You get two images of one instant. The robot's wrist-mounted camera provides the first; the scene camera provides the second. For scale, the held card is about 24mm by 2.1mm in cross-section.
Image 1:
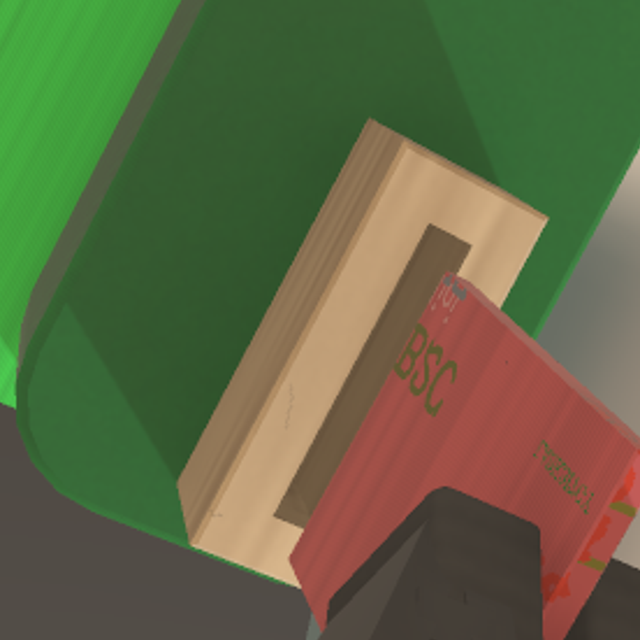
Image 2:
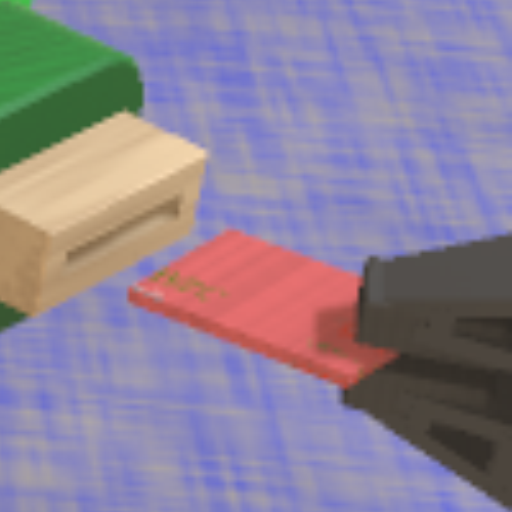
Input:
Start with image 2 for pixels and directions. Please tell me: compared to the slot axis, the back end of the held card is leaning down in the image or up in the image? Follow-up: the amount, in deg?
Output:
up, 5 deg

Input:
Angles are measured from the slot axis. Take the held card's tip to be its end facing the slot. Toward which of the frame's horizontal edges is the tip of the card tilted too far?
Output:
Toward the bottom edge

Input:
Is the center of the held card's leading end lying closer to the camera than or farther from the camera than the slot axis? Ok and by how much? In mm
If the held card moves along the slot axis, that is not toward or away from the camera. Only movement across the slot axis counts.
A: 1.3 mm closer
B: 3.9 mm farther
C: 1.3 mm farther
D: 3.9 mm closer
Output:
C
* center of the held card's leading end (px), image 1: (378, 420)
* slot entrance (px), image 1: (372, 381)
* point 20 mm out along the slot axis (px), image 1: (434, 471)
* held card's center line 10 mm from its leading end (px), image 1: (418, 478)
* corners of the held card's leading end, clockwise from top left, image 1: (445, 269), (469, 281), (312, 566), (287, 557)
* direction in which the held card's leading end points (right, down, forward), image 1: [-0.36, -0.30, 0.88]
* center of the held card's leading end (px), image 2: (178, 264)
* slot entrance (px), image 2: (123, 234)
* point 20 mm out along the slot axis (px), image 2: (251, 298)
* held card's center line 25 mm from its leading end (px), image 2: (349, 329)
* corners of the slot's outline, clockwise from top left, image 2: (67, 252), (183, 191), (178, 216), (62, 277)
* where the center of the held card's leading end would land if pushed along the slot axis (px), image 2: (126, 238)
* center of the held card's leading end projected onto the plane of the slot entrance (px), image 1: (356, 386)

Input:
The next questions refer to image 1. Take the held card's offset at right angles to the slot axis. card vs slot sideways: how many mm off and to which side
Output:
1.3 mm, left

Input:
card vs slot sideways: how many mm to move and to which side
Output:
1.3 mm, right
